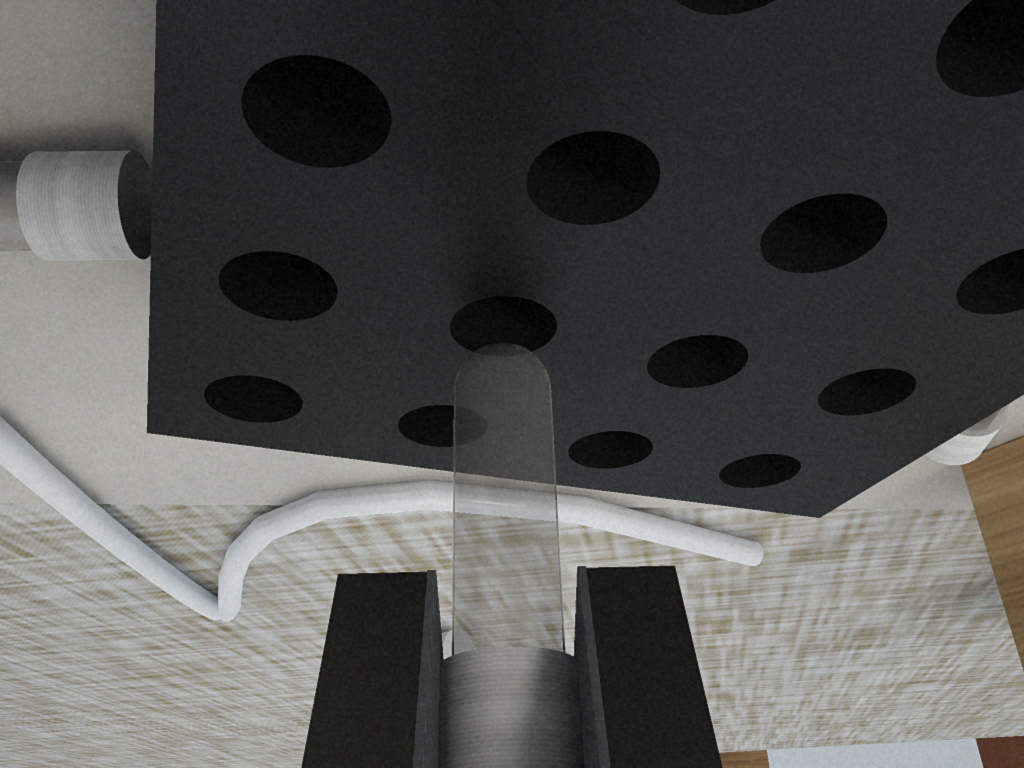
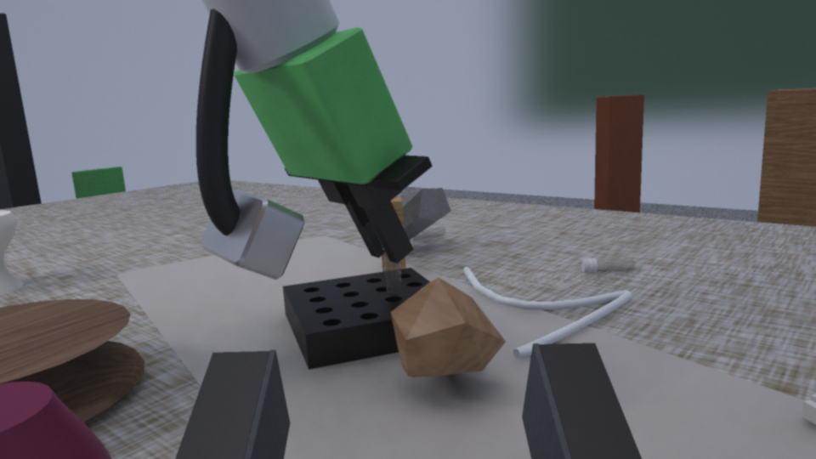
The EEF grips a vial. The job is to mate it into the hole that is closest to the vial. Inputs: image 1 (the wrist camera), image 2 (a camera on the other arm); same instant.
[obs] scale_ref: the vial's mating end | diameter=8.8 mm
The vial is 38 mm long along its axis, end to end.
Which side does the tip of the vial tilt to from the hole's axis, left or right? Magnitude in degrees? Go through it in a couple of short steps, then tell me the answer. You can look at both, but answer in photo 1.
Tip at (501,351)
30 mm back along its center line: (509,682)
If it were straight, that would be at (509,682)
The difference has a component of 0.1 px right
At about 13.14 px/mm, that's 0.1 / 13.14 = 0.0 mm
Its tail end leans asin(0.0 / 30) = 0° that way
=> 0°
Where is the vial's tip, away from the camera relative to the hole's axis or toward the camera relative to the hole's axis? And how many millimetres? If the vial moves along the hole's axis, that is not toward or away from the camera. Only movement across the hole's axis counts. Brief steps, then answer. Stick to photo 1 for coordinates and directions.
Photo 1: tip at (501,351), hole at (503,327)
Photo 2: tip at (394,295), hole at (393,299)
Let g be the gap along the axis, d the offset away from photo 1's camera, and s the offset to the right in photo 1
s ≈ -0.2 mm
In photo 1 it looks 2.1 mm out along the axis: 0.83 g + 0.56 d = 2.1
In photo 2 it looks 0.7 mm across the axis (right is positive): 0.8 d - 0.6 s = 0.7
Solving: g = 2.0 mm, d = 0.7 mm
=> Away, 0.7 mm
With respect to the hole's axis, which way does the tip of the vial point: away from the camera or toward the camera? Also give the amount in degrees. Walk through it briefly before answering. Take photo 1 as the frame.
If it were straight, the vial would be seen about 57° from end-on
It's seen about 57° from end-on
Its tail end leans 57 - 57 = 0°
=> 0°
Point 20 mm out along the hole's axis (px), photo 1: (508,529)
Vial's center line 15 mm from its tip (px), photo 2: (392,270)
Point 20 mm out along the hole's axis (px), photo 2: (391,266)
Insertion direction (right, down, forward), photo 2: [0.05, 0.98, 0.21]
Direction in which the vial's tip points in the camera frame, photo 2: [0.05, 0.98, 0.21]
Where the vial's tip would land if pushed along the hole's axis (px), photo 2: (394,298)
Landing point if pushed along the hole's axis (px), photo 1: (501,332)
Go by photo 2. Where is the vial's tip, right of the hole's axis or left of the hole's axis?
Right
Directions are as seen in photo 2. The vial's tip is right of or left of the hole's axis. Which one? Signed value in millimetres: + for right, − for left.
0.7
